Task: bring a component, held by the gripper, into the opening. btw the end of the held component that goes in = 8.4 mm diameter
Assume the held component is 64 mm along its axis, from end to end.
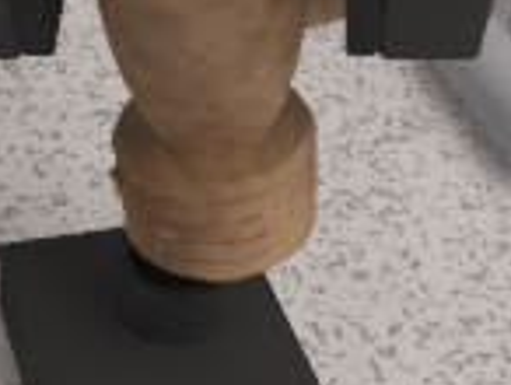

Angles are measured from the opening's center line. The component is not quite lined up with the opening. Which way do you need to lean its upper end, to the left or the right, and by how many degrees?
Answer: To the right, 11°

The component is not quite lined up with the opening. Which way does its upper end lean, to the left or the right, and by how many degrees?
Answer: To the left, 11°

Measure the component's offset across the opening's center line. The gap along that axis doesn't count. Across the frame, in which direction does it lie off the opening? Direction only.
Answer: right

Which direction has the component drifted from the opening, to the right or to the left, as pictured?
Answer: It has drifted to the right.
